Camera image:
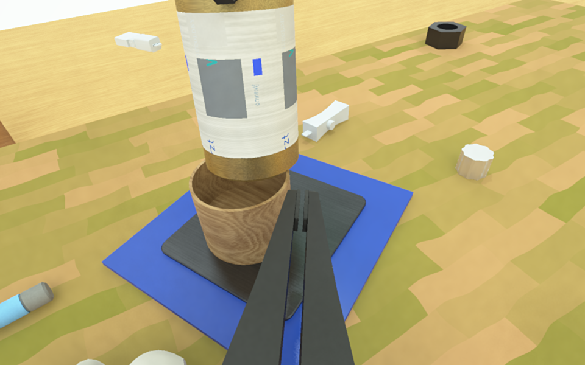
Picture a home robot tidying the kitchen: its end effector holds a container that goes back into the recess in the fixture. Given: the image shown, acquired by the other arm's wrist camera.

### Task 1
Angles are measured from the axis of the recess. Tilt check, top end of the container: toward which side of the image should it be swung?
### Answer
Left

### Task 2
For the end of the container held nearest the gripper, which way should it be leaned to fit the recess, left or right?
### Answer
left

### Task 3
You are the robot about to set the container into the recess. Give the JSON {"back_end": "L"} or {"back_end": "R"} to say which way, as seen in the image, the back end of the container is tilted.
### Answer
{"back_end": "R"}

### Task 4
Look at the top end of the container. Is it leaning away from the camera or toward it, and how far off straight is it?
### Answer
Away from the camera, 9.7 degrees

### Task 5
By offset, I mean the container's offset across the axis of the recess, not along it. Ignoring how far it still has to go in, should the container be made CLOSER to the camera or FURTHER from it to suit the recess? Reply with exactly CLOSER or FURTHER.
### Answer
CLOSER

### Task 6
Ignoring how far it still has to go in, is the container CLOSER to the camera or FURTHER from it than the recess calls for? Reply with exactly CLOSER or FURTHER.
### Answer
FURTHER

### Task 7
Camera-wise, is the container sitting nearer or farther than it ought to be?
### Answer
farther

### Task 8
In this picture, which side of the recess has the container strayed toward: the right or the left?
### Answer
It has strayed toward the right.
